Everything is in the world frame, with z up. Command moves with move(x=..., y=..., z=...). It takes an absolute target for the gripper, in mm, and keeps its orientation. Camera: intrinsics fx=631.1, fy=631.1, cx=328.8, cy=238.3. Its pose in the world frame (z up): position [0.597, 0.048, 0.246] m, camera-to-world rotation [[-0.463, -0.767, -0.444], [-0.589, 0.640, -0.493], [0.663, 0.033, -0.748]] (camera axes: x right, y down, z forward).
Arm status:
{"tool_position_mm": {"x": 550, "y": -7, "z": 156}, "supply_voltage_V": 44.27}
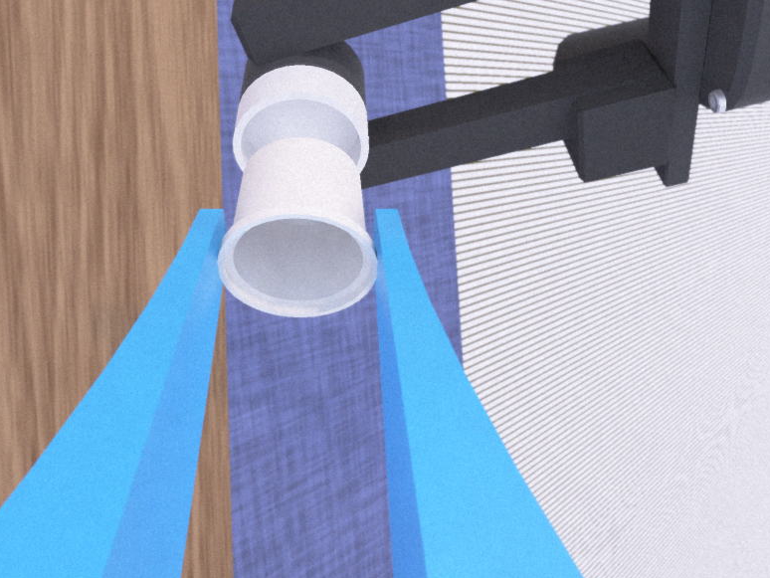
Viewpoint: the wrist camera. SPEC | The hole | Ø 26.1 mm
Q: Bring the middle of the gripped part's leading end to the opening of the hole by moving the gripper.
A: move(x=551, y=-19, z=145)
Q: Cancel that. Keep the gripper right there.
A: move(x=550, y=-7, z=156)
